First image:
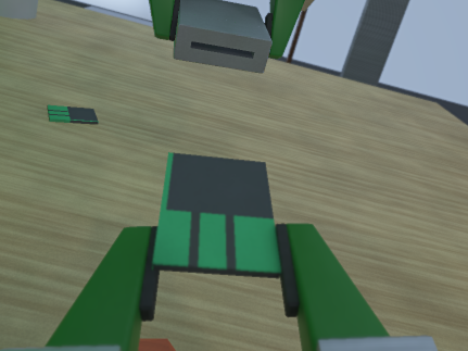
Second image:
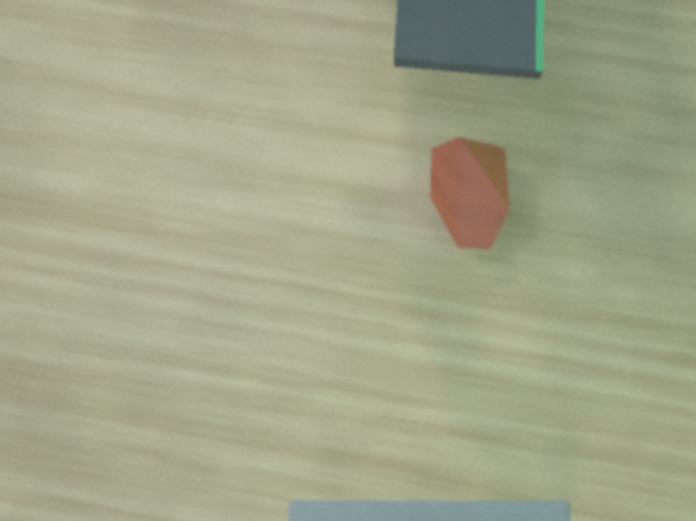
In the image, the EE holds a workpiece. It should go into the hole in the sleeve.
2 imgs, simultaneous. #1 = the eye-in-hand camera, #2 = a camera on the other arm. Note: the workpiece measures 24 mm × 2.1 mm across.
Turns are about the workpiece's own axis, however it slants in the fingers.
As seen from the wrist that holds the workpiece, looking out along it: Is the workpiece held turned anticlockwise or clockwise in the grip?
Clockwise
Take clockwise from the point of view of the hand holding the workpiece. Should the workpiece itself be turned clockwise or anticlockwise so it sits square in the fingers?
Anticlockwise
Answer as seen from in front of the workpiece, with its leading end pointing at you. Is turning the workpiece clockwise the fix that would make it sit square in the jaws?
Yes
